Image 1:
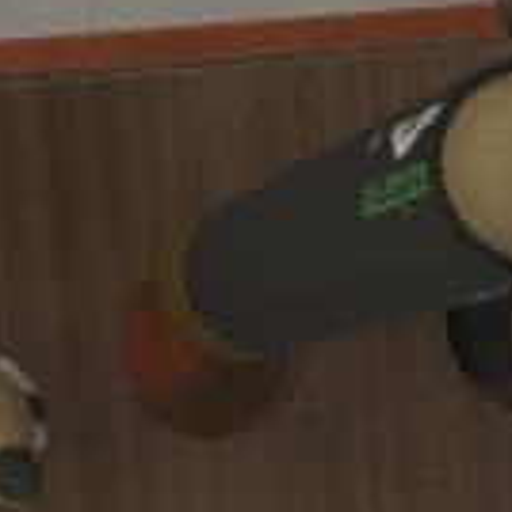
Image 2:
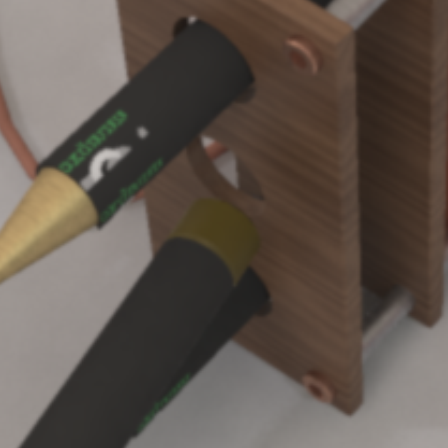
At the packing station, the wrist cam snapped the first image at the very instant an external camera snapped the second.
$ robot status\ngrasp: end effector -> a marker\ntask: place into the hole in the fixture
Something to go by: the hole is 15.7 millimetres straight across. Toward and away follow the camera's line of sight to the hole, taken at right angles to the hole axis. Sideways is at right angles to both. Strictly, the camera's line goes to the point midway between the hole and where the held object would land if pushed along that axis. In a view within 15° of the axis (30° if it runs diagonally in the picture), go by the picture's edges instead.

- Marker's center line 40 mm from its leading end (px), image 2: [92, 418]
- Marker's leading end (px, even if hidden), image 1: [233, 285]
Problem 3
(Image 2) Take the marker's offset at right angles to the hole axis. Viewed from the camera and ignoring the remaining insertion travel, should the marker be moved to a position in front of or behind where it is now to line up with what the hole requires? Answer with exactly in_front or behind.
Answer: behind
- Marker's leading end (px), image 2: [227, 223]
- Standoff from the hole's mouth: 6.5 mm
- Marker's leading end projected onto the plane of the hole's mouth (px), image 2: [254, 195]
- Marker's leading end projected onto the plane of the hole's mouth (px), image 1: [209, 277]
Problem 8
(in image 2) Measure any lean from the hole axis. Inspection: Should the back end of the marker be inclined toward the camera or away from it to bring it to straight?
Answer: The back end should be inclined 8° away from the camera.
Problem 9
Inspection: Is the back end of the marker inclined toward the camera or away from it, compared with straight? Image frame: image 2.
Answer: The back end is inclined 8° toward the camera.
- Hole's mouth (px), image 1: [212, 346]
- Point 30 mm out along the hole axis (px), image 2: [94, 304]
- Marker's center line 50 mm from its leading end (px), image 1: [422, 212]
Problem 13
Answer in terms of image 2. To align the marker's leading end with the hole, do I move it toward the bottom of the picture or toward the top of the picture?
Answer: Up
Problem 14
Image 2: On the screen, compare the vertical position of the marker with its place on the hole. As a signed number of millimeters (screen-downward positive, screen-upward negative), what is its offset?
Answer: +5.2 mm
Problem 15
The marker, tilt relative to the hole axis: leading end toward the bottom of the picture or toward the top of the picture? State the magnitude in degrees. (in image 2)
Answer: Up, 9 deg
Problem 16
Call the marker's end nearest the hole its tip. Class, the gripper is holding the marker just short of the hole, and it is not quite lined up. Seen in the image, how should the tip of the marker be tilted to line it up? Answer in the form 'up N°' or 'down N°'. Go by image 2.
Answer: down 9°
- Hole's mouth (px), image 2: [225, 176]
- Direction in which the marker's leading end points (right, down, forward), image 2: [0.43, -0.69, 0.58]
